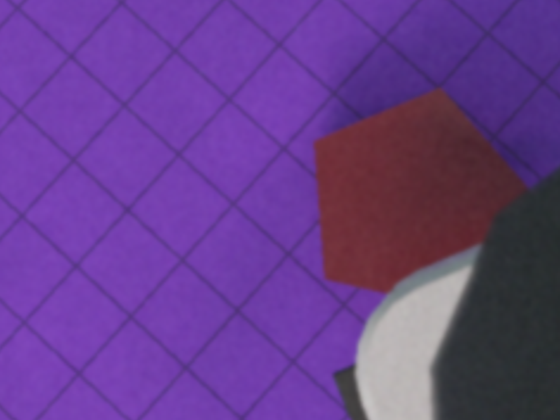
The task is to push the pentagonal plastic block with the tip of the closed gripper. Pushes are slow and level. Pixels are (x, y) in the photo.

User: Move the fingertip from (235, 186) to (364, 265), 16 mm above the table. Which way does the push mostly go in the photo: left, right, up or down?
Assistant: right

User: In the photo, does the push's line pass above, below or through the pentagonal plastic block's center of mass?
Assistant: Below it

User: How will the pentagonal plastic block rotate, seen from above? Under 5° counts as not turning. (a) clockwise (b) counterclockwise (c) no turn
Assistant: b
